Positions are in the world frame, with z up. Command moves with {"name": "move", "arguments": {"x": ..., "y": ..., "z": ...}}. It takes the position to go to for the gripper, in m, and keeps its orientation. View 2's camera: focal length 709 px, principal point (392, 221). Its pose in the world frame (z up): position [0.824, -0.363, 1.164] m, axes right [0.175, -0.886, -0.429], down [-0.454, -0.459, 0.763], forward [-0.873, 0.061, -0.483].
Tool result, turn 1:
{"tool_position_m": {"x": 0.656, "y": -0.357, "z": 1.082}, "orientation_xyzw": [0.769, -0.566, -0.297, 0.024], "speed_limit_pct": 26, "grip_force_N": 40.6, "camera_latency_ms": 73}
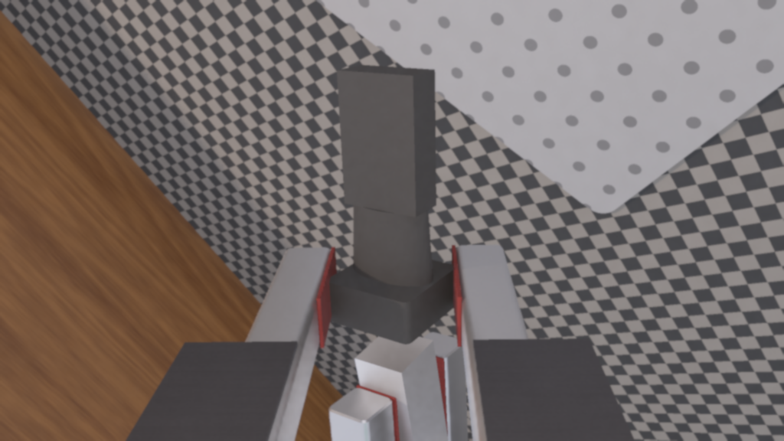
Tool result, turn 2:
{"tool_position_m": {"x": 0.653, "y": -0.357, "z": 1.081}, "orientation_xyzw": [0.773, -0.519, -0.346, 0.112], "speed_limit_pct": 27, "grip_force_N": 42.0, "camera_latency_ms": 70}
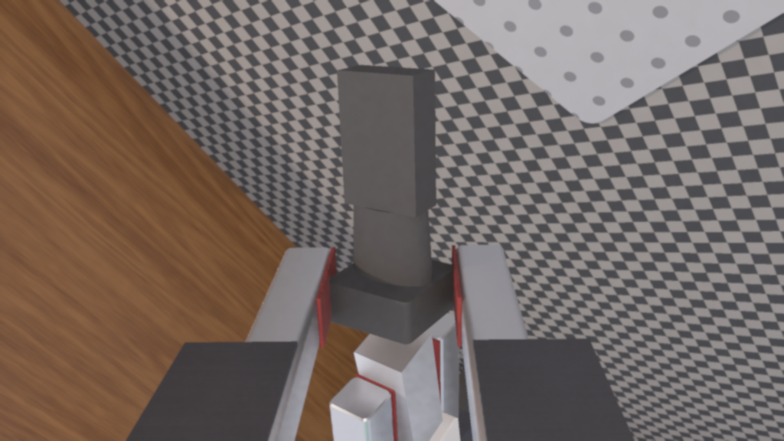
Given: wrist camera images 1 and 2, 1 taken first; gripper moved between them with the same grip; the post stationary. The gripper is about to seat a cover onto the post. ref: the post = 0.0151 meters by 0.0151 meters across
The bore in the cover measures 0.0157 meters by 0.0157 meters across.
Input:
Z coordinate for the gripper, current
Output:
1.081
